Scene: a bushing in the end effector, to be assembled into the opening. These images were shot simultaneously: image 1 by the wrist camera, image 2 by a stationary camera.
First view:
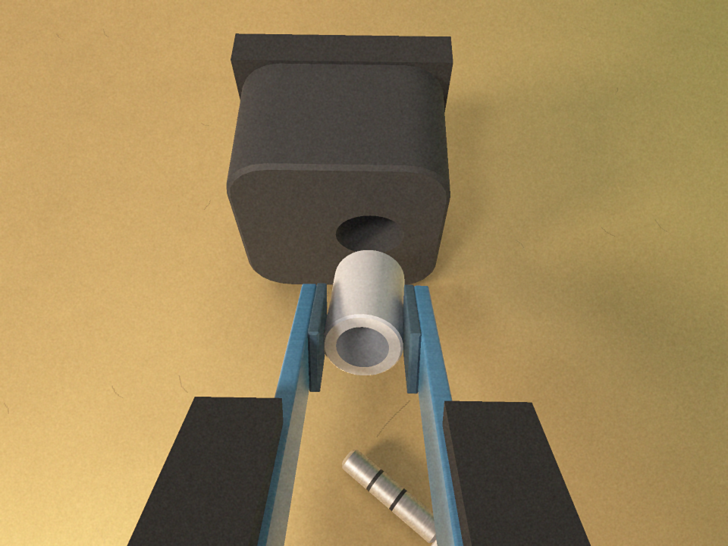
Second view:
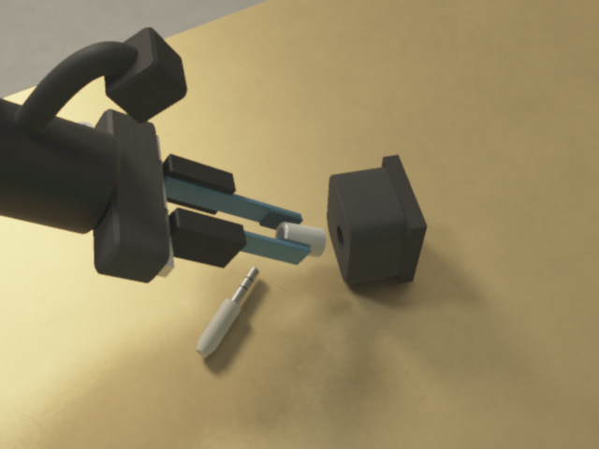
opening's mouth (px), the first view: (369,235)
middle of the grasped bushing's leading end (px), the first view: (369,279)
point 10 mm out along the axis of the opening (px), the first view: (369,266)
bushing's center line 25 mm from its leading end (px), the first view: (363,342)
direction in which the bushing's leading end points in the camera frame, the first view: [0.07, -0.56, 0.82]
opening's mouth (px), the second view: (340,239)
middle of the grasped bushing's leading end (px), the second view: (319,243)
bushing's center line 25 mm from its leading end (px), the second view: (283,237)
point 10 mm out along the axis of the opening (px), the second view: (325,242)
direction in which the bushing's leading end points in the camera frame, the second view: [0.89, 0.16, 0.43]
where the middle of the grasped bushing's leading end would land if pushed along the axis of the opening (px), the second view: (340,239)
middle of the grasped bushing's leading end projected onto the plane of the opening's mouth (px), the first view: (370,235)
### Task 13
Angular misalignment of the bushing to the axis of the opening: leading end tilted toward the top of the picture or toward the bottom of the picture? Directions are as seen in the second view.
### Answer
down
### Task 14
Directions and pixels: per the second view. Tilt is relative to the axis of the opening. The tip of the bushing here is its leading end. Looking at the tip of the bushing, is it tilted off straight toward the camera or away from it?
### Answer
Away
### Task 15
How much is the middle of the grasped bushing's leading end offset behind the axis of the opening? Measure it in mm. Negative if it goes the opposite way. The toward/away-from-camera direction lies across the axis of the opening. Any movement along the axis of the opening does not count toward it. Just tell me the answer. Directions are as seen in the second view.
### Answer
0
